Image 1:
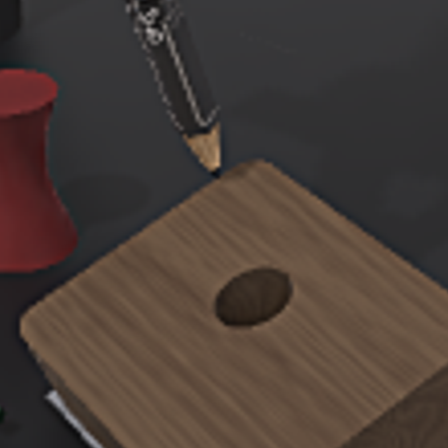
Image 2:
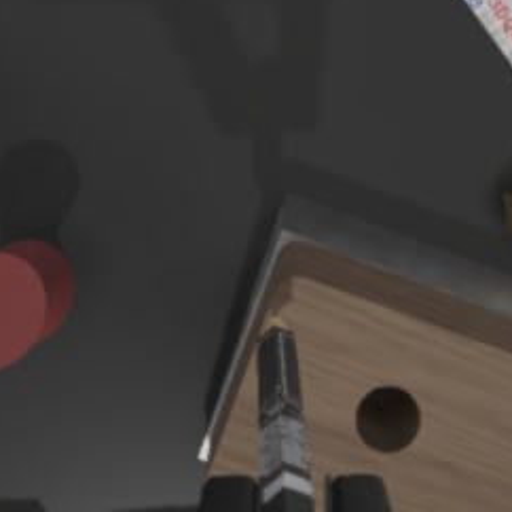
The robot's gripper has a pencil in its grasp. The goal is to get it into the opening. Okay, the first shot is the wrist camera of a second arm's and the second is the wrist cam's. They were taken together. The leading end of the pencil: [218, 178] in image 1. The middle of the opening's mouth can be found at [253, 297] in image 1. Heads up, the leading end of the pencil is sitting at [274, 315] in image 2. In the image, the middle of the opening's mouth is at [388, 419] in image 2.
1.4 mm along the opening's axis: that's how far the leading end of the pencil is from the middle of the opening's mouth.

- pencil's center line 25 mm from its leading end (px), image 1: [187, 95]
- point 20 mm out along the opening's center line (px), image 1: [222, 229]
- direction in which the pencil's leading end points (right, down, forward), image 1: [0.22, 0.70, 0.68]
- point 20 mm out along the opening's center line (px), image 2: [396, 469]
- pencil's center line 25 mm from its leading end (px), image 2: [278, 364]
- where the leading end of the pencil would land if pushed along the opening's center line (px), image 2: [274, 312]
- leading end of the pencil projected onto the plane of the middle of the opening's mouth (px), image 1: [220, 182]
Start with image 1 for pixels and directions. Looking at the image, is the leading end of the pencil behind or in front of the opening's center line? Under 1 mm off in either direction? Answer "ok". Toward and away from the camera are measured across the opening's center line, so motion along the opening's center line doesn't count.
behind
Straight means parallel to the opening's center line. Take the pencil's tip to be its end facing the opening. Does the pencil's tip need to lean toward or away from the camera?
It needs to lean toward the camera.
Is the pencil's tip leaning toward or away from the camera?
It's leaning away from the camera.
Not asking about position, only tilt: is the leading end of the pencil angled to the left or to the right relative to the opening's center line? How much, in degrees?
3° left
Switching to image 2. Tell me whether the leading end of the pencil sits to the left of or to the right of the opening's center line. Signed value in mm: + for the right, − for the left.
-28.4
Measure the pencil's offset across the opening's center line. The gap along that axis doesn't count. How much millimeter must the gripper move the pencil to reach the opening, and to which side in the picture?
28.4 mm to the right
